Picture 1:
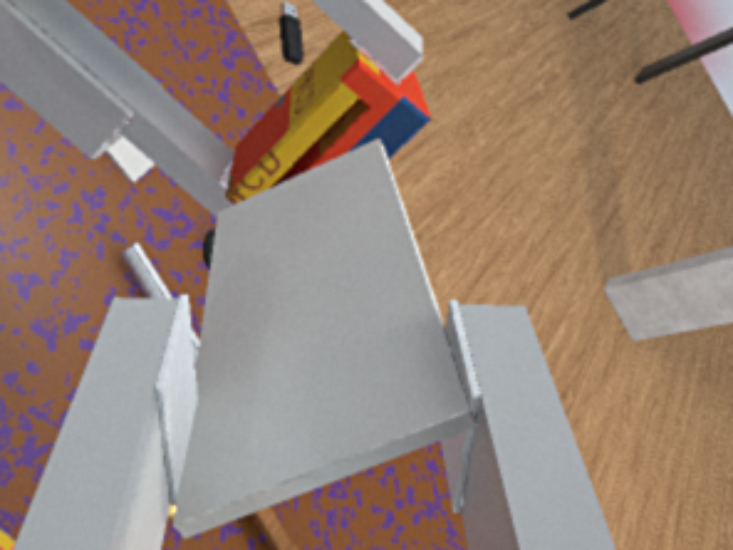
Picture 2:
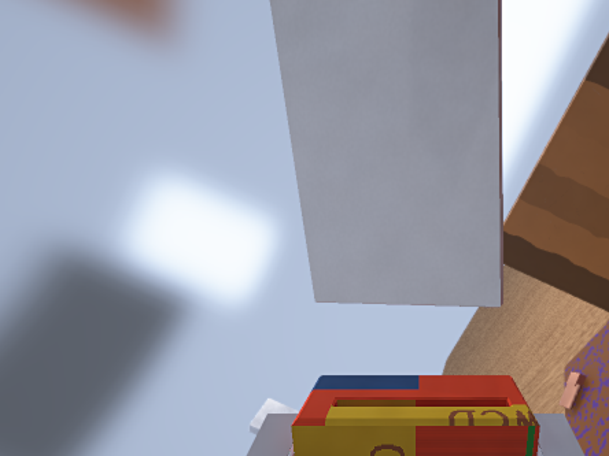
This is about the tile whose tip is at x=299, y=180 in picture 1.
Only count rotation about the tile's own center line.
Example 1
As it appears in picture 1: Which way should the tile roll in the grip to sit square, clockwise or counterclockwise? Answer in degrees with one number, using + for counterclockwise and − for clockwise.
-27

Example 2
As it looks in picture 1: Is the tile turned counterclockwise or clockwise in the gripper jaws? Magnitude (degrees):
Counterclockwise, 27°

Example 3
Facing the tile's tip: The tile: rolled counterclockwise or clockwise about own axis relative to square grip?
Clockwise

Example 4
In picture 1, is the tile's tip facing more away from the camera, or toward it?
Away
